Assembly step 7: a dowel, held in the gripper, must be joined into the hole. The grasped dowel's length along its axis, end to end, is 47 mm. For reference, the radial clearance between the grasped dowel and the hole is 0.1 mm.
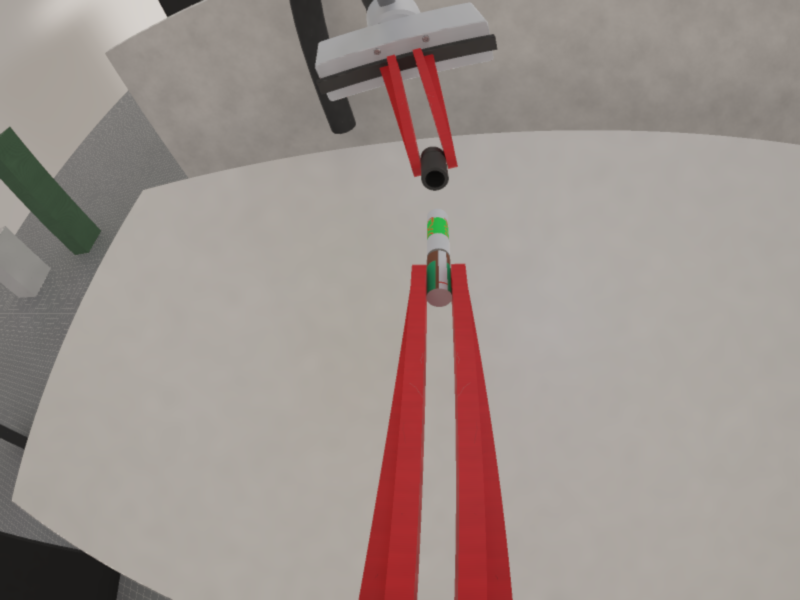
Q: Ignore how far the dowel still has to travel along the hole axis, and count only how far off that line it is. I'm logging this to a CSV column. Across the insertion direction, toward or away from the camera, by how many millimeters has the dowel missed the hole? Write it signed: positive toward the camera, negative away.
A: -7.0

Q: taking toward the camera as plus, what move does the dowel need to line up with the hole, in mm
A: +7.0 mm

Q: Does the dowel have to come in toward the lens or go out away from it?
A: in

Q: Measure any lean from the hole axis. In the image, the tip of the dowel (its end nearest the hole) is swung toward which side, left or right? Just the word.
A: right

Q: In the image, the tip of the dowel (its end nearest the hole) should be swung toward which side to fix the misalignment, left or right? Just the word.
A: left
